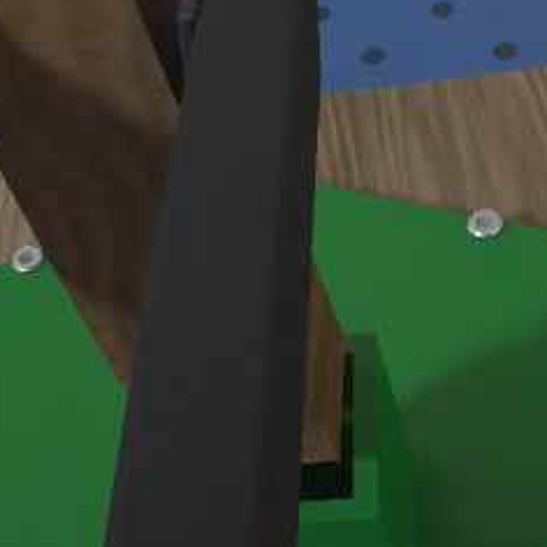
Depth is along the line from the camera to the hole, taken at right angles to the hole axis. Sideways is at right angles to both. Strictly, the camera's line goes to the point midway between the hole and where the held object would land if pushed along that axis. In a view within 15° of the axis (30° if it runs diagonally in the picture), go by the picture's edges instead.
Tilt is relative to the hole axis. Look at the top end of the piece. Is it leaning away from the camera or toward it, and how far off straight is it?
Away from the camera, 12 degrees
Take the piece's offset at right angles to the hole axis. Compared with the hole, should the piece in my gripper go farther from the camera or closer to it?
It should go closer to the camera.
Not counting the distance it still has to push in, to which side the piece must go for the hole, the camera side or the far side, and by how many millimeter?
To the camera side, 1.0 mm.
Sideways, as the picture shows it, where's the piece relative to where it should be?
Too far right
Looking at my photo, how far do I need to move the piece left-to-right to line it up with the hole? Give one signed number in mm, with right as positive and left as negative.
-0.7 mm
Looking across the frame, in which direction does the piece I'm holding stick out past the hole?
To the right.
